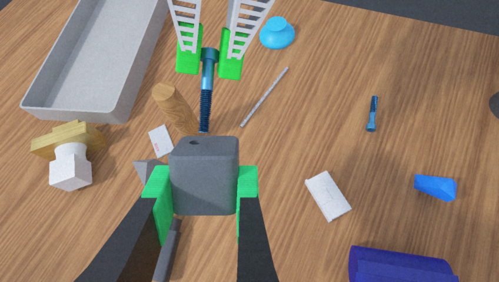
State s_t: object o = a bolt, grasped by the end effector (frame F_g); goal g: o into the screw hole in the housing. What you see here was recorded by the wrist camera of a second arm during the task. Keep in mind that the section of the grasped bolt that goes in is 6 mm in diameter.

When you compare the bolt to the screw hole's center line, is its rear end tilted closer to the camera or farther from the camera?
Farther
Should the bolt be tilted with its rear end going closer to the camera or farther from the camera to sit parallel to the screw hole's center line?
Closer
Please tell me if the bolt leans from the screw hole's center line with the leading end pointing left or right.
Left
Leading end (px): (203, 132)
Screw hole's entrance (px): (195, 142)
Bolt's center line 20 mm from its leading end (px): (206, 90)
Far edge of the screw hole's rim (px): (195, 140)
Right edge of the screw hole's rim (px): (202, 141)
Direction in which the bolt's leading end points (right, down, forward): [-0.08, 1.00, 0.02]
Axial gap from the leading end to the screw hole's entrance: 4.4 mm
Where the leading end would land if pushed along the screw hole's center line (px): (204, 141)
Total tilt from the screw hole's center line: 18 deg
